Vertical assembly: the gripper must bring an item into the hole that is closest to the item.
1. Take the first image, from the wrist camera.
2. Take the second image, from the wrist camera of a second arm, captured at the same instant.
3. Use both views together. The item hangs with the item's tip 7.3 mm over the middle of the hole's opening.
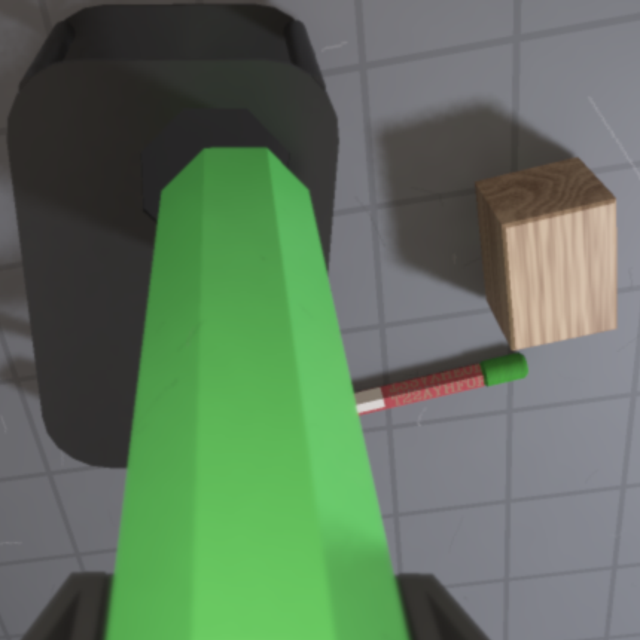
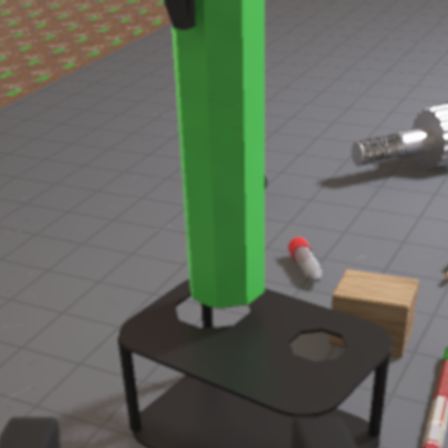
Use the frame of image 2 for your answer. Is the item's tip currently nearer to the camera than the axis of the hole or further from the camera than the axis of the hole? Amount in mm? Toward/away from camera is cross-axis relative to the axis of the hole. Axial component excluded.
0.4 mm further
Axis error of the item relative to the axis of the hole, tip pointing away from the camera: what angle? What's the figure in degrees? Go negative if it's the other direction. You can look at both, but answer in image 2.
0
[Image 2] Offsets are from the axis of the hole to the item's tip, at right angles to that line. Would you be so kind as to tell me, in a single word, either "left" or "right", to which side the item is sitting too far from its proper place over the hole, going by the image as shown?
right
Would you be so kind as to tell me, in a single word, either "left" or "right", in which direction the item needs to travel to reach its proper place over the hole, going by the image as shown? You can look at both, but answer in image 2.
left
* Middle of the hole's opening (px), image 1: (214, 182)
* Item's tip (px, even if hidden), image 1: (234, 217)
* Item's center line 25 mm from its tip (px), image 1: (237, 277)
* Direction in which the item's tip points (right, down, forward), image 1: [0.02, -0.59, 0.81]
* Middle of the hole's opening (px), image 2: (212, 307)
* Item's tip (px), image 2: (226, 289)
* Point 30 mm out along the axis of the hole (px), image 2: (209, 237)
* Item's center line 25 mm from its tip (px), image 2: (224, 230)
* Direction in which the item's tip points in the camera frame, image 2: [0.06, 0.78, 0.62]
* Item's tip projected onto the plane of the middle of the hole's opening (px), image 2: (226, 306)
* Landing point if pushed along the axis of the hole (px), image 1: (233, 203)
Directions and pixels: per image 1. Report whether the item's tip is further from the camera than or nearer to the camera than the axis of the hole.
Further
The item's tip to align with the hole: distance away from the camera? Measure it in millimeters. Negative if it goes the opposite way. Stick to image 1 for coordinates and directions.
-4.2
